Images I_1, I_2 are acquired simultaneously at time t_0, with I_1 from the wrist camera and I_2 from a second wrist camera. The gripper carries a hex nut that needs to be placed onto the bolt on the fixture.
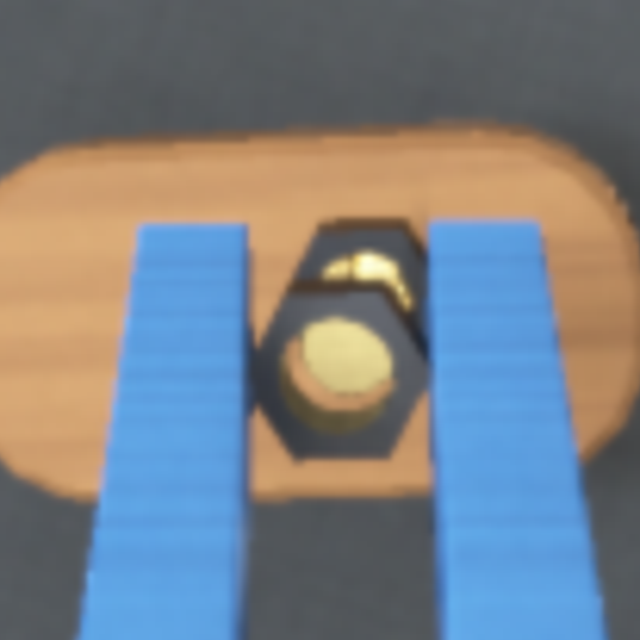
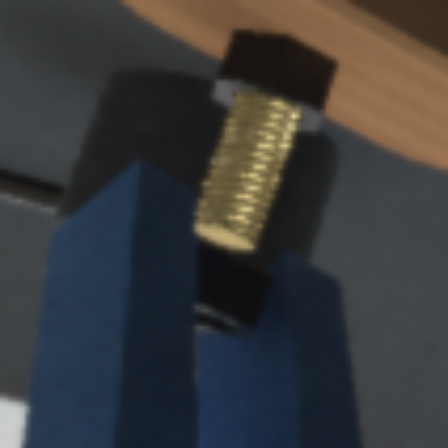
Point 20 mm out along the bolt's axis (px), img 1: x=321, y=435
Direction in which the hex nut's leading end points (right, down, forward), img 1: [0.11, -0.07, 0.99]
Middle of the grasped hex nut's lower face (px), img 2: x=217, y=261
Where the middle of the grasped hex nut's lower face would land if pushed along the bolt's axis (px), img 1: x=345, y=348
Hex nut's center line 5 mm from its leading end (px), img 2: x=199, y=316
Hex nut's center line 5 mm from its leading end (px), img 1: x=336, y=376

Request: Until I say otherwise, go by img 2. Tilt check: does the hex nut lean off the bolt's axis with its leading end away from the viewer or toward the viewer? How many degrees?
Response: 0.0 degrees

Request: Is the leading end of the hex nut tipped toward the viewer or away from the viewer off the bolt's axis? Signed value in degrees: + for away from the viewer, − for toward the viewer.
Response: 0.0
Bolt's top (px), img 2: x=223, y=237
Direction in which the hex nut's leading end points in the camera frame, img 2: [0.32, -0.89, 0.32]
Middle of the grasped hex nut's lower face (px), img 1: x=343, y=356
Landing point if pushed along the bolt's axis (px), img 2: x=225, y=238
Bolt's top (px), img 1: x=348, y=348
